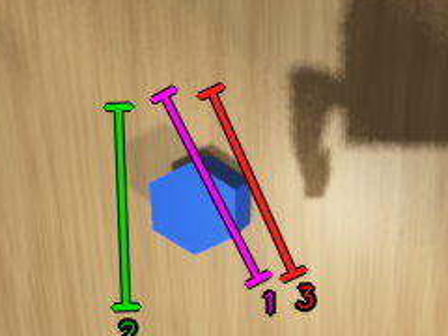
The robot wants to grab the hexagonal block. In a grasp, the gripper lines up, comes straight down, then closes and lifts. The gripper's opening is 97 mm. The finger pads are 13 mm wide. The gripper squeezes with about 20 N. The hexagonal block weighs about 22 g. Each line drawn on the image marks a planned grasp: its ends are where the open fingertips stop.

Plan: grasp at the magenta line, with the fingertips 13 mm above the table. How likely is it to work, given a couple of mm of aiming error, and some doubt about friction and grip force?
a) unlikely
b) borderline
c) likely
c
